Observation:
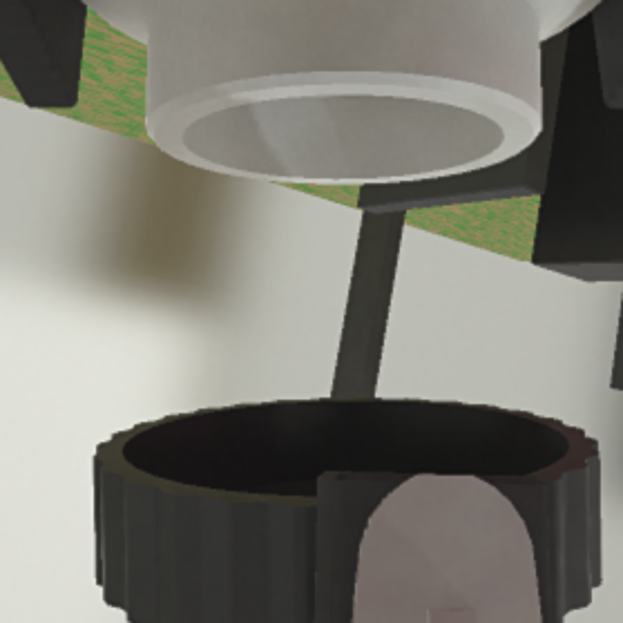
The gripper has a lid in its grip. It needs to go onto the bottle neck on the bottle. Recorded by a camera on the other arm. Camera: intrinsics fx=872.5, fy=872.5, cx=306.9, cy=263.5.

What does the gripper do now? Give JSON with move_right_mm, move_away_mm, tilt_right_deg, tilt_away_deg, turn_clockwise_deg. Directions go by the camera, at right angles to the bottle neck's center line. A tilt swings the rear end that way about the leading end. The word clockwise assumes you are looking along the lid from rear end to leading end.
{"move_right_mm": -0.1, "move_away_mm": 2.9, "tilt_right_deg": -1, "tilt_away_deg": -8, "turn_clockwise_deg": 0}
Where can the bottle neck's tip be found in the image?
(342, 144)
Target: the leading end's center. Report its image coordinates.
(343, 436)
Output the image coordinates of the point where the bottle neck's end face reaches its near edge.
(341, 84)
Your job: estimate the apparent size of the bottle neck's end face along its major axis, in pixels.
378 px
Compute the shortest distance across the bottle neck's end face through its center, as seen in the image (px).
100 px
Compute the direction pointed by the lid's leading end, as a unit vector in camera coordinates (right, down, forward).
[-0.02, -1.00, -0.01]
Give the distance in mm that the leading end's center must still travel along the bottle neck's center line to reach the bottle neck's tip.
29 mm
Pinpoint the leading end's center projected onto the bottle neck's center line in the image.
(342, 434)
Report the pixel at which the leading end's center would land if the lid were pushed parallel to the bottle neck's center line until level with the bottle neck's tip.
(343, 137)
